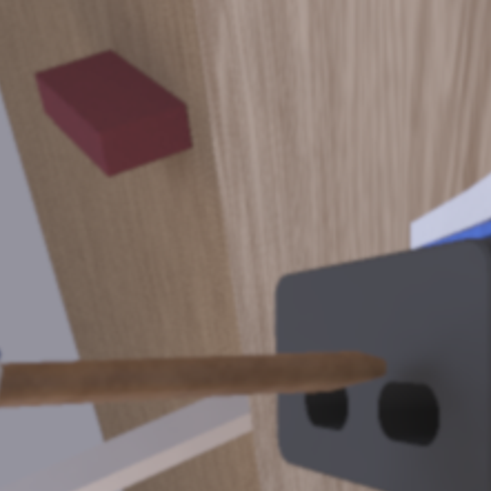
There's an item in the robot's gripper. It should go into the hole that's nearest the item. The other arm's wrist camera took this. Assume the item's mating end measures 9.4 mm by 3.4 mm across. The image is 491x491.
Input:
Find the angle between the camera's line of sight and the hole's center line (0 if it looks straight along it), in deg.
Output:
58
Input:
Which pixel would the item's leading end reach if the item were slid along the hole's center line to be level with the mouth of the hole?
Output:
[406, 368]
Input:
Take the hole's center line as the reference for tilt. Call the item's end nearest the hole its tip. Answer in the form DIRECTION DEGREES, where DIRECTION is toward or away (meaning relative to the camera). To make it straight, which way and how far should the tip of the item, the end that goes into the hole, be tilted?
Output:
toward 3
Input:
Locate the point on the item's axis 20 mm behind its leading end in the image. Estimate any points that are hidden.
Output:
[203, 377]
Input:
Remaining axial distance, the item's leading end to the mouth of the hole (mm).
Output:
4.3 mm
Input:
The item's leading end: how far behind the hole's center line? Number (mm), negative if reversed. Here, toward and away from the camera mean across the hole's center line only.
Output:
-0.3
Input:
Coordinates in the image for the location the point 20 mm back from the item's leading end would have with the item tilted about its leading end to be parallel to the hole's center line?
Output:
[199, 377]
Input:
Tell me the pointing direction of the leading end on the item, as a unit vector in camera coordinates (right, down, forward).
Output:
[0.92, -0.05, 0.38]
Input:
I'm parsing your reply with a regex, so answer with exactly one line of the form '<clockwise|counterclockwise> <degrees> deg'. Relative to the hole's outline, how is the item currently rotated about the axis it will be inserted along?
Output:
counterclockwise 10 deg
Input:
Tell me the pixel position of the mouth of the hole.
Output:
[406, 413]
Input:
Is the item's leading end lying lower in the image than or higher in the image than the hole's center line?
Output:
higher
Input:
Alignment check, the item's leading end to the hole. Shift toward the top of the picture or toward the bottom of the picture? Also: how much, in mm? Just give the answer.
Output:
4.9 mm down
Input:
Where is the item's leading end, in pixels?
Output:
[372, 370]
